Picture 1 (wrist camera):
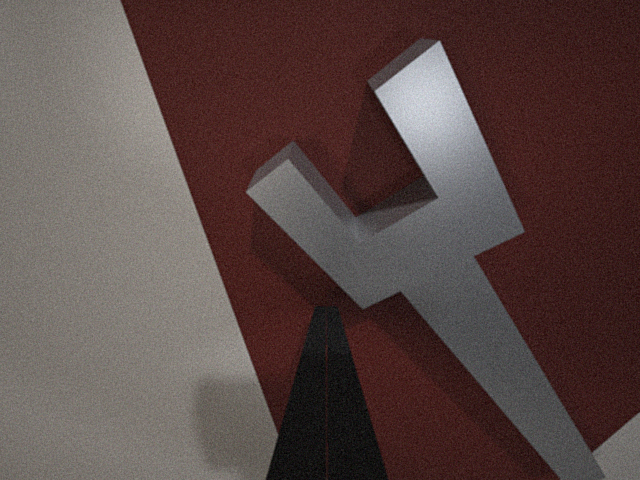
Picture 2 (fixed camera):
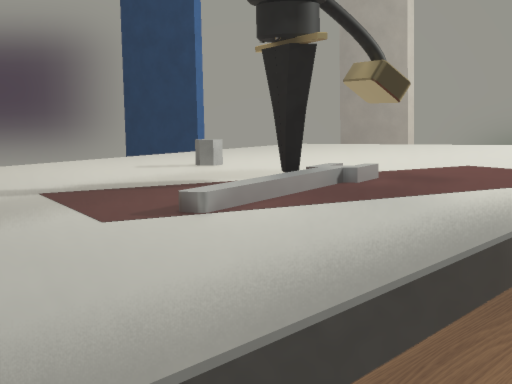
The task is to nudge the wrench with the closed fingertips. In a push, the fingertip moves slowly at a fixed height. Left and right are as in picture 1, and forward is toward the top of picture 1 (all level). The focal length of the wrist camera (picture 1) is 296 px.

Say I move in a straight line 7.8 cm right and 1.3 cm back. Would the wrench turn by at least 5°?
Yes

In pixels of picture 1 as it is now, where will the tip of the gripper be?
(529, 341)

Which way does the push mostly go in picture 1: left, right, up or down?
right

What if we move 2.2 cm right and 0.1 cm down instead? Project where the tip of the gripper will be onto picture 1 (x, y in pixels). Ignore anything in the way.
(388, 315)
